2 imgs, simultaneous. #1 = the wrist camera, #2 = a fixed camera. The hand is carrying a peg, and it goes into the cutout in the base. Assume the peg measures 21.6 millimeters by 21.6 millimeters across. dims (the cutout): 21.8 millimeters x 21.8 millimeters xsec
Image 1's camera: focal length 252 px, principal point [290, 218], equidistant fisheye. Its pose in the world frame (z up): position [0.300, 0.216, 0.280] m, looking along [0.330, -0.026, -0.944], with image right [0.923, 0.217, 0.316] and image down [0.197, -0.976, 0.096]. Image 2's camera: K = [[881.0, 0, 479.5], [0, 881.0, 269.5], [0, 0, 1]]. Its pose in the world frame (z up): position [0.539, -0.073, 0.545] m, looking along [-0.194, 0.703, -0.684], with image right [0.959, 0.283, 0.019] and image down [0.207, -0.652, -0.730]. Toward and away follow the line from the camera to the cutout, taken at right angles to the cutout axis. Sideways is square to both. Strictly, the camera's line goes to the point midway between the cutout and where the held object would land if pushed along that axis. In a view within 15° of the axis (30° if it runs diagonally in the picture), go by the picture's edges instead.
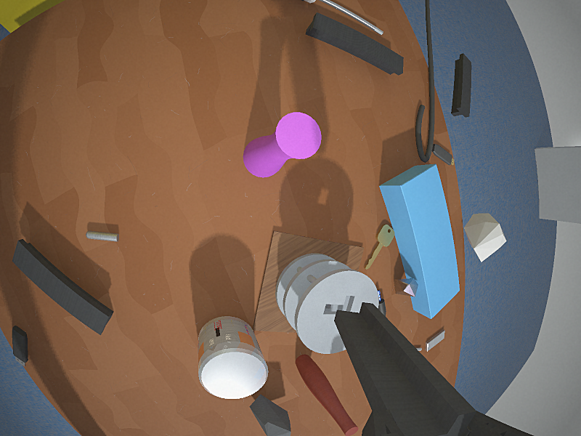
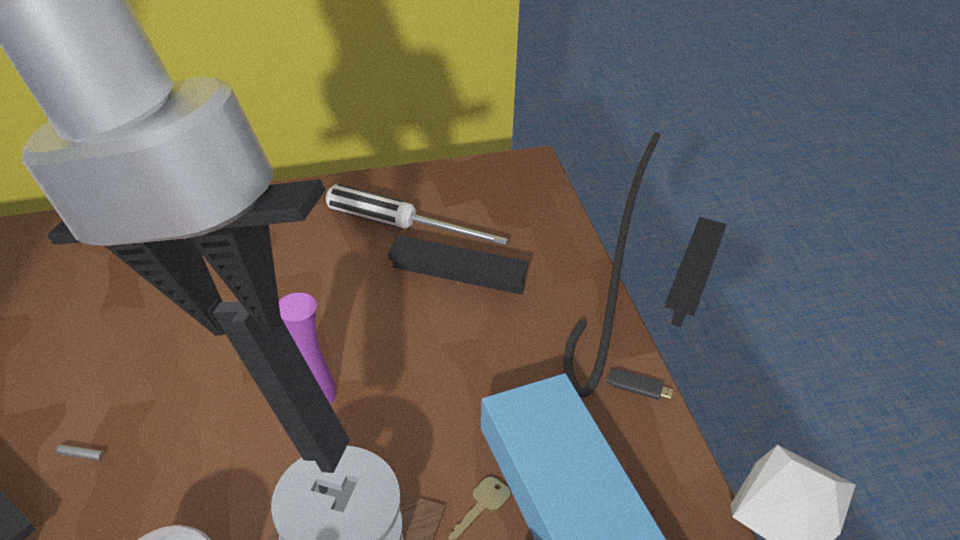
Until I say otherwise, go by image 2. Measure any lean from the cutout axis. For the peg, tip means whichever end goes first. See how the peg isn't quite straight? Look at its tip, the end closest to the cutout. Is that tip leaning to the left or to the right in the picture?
Right
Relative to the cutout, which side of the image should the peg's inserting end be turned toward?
Left
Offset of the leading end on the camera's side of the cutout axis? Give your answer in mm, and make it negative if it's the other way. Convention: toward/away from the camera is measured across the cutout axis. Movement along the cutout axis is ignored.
-6.0
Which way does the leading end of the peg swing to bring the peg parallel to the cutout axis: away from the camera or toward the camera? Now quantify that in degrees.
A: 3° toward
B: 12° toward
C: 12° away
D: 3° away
C
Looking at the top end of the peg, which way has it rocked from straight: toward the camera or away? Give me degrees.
Away from the camera, 12°
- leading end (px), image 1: [352, 317]
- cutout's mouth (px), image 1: [338, 309]
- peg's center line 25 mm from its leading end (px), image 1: [363, 335]
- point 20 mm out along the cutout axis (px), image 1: [353, 322]
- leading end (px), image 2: [324, 455]
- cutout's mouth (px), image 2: [332, 489]
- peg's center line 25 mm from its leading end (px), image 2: [304, 422]
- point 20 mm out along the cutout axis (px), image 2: [328, 467]
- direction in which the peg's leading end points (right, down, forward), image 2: [0.29, 0.77, 0.56]
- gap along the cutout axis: 22.8 mm
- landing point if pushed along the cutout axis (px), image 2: [328, 480]
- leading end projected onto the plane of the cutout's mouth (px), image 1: [334, 303]
